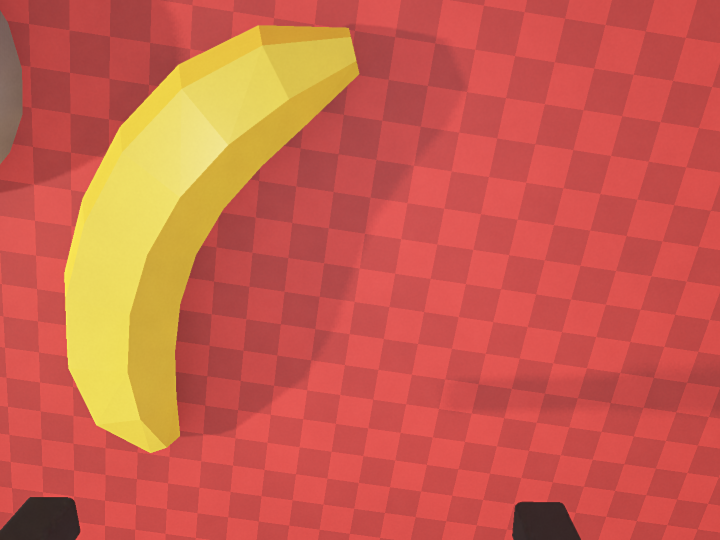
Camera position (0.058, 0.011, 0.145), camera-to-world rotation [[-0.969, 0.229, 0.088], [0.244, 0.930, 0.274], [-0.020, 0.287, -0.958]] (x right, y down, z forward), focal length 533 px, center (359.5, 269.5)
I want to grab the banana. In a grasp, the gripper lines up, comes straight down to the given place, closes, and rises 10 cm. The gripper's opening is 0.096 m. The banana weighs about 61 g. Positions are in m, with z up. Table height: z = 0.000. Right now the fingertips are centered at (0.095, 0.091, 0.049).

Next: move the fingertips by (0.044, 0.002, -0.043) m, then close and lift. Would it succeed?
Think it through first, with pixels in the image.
Open fingertips: (23, 447) and (335, 449)
Their height above the table: 0.006 m
Way in: clear.
The fingers overlap it by 0.006 m from their tips.
They meet a corner or a slope.
That's too steep for friction to hold.
Answer: No.

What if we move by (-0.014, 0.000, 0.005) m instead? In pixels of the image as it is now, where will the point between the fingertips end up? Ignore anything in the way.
(352, 524)
